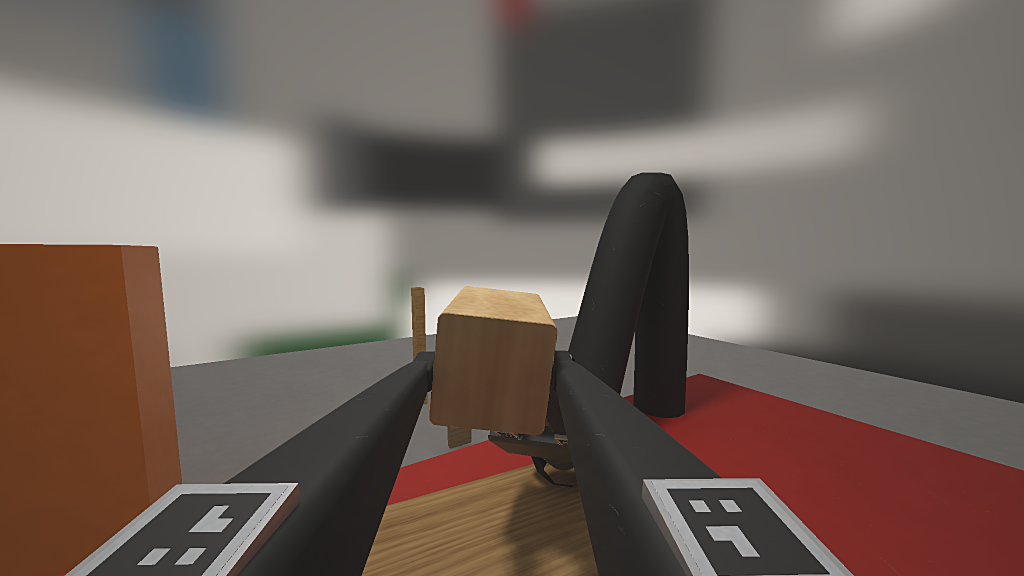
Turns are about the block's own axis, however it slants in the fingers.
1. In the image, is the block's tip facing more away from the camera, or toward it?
Away
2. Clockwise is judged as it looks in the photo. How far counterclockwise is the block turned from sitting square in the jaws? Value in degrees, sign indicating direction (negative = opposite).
-7
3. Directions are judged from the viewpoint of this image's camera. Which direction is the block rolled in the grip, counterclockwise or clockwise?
Clockwise
